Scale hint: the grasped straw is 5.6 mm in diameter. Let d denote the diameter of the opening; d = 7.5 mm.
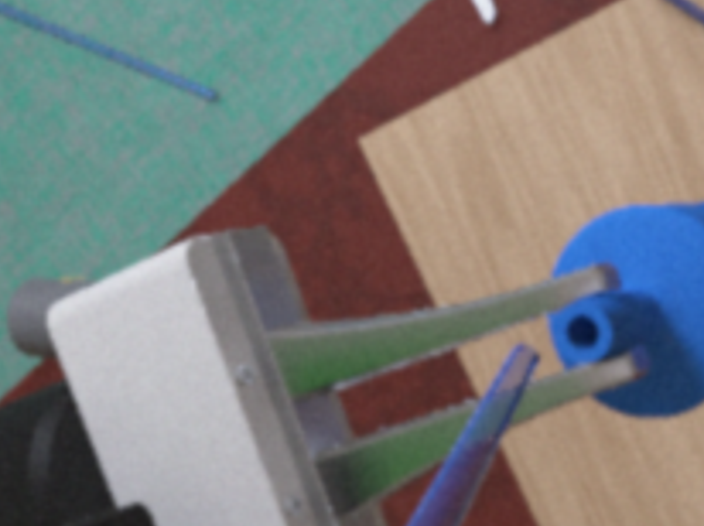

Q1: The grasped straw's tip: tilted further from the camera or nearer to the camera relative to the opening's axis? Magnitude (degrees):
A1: 15 degrees further
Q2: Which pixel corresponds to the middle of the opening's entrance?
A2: (582,332)
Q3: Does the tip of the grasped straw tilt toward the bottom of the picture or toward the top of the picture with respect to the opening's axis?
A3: Up
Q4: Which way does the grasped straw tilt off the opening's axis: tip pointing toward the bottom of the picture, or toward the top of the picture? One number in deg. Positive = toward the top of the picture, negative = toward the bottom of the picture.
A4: +12
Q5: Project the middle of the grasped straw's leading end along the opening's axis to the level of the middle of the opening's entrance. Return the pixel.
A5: (582,339)
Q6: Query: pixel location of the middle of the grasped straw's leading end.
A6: (524,358)
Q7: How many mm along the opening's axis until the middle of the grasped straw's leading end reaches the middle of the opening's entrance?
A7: 27 mm
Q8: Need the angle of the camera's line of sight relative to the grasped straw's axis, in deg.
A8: 18
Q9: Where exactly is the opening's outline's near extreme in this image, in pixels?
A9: (598,327)
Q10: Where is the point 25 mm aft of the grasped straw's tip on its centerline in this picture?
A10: (502,399)
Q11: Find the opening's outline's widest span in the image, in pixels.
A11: 36
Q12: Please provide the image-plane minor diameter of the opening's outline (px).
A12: 33
